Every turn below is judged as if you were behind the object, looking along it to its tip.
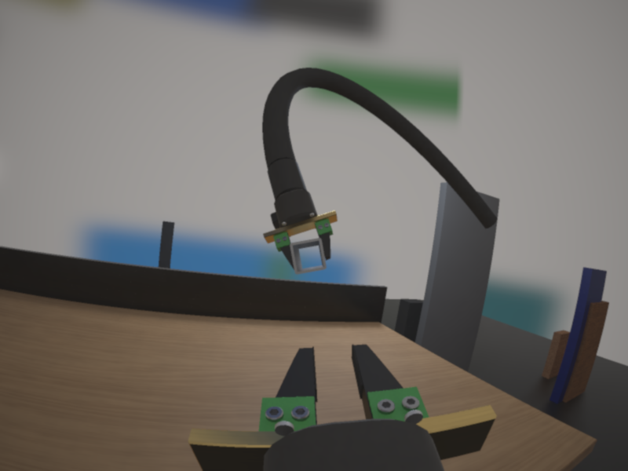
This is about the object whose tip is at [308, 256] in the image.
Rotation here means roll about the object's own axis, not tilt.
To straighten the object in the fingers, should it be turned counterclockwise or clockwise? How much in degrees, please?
8° clockwise
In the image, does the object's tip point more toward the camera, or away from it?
toward
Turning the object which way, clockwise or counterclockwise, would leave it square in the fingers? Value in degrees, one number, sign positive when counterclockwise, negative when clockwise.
-8
